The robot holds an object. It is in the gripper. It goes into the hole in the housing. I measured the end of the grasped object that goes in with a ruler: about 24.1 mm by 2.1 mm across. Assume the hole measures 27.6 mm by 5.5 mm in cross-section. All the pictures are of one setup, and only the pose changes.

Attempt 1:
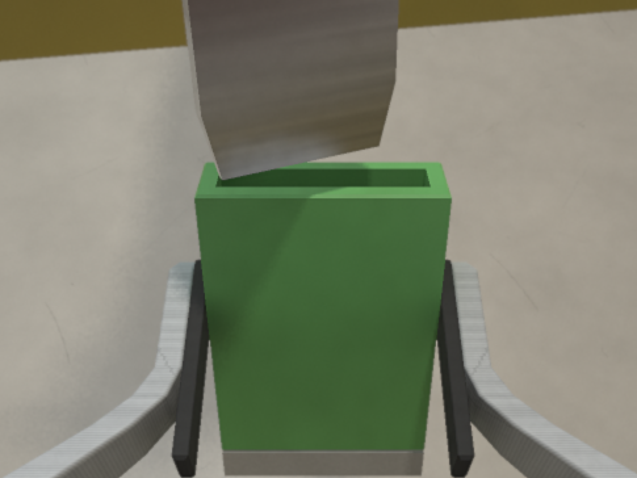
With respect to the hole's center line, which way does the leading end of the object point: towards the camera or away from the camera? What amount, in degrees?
0°
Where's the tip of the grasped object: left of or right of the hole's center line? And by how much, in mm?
3 mm left
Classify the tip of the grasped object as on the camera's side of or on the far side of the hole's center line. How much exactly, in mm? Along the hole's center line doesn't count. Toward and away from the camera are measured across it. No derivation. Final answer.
6 mm to the camera's side
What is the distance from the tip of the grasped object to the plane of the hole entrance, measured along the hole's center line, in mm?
5

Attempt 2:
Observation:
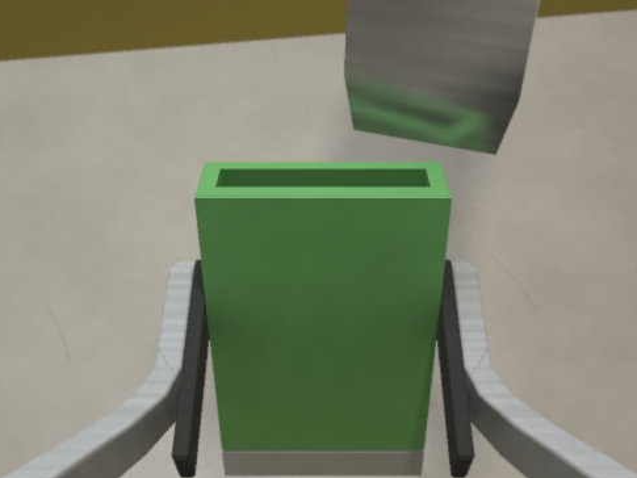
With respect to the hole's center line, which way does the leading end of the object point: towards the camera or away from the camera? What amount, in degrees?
0°
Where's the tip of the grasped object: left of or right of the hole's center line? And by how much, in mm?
13 mm right
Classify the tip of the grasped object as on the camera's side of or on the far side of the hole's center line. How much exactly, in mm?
11 mm to the far side
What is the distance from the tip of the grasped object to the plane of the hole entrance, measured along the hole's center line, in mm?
1

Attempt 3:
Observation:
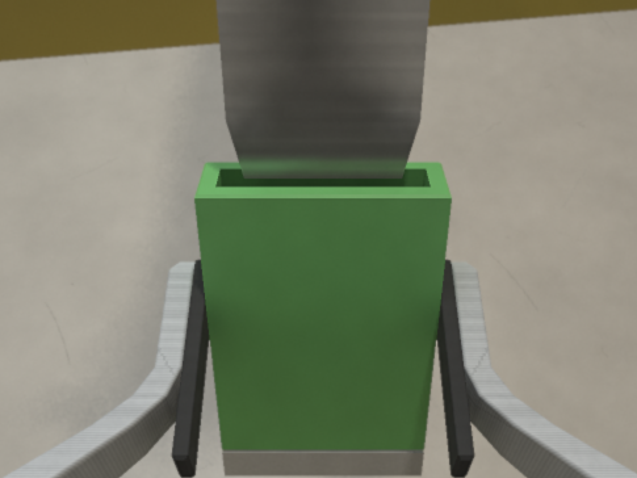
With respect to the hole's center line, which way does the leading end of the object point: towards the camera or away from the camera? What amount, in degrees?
0°
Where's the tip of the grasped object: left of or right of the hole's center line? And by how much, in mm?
0 mm
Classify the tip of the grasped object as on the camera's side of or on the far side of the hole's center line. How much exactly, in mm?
0 mm
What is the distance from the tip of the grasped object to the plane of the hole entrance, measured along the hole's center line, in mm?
0

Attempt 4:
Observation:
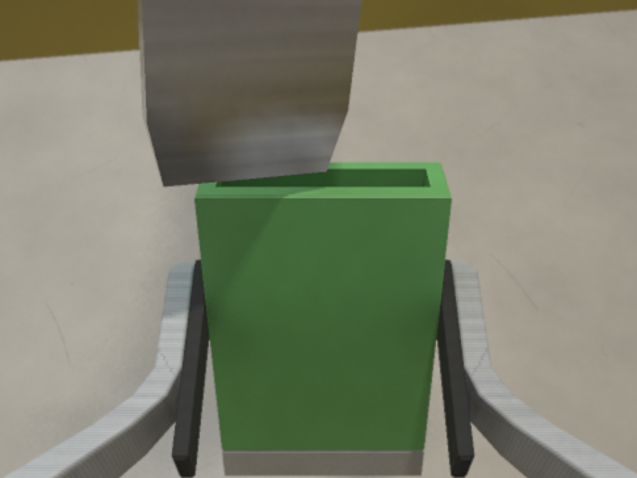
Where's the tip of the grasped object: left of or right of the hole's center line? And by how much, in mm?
10 mm left
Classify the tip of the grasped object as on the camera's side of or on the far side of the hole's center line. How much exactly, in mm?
7 mm to the camera's side
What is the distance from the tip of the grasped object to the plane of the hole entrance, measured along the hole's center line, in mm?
3

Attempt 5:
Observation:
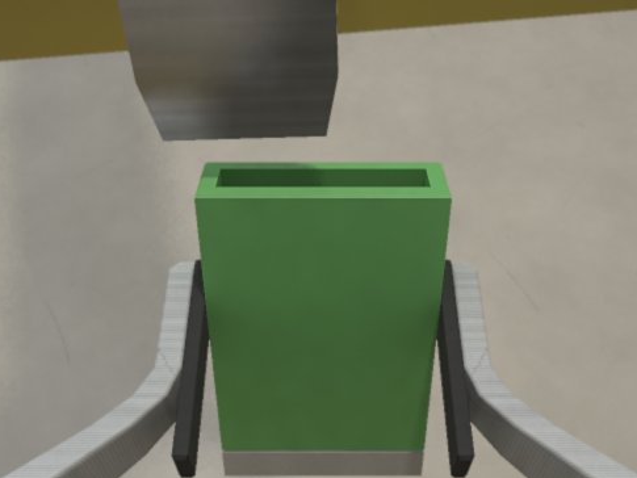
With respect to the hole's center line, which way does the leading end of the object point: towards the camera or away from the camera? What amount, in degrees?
5° away
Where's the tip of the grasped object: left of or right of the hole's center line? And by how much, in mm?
10 mm left
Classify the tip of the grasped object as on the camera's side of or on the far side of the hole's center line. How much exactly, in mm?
0 mm
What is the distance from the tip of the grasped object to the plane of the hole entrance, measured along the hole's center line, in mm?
6
